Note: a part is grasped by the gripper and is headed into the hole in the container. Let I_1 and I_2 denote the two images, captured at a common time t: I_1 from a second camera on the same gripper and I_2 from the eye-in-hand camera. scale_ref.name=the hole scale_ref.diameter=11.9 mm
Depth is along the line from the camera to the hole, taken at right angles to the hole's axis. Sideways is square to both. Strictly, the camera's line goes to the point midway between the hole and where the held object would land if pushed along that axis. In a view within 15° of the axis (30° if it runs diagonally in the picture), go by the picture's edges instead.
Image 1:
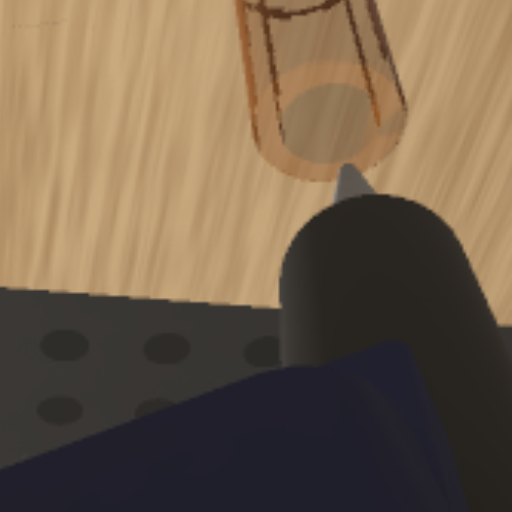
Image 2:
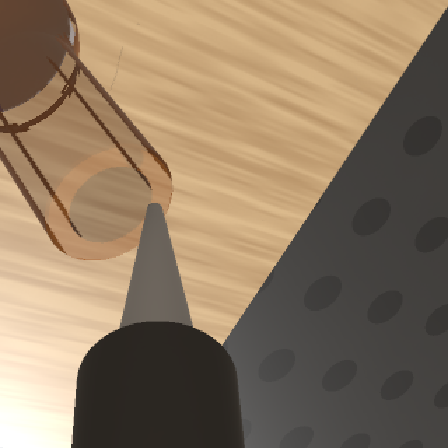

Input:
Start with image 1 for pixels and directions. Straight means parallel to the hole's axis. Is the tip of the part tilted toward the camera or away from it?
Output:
away
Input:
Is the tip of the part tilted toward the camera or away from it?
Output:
away
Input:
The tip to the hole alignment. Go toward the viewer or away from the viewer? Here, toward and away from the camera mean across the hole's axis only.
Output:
toward
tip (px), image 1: (348, 171)
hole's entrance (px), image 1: (330, 124)
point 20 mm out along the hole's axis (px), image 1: (356, 243)
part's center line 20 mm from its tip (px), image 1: (361, 228)
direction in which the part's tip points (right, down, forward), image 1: [0.00, -0.31, 0.95]
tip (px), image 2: (154, 209)
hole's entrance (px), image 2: (111, 205)
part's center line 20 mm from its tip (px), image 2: (156, 300)
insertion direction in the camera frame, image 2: [-0.41, -0.53, 0.74]
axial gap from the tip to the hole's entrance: 3.3 mm
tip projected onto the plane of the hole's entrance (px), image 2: (144, 196)
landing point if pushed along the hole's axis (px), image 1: (344, 153)
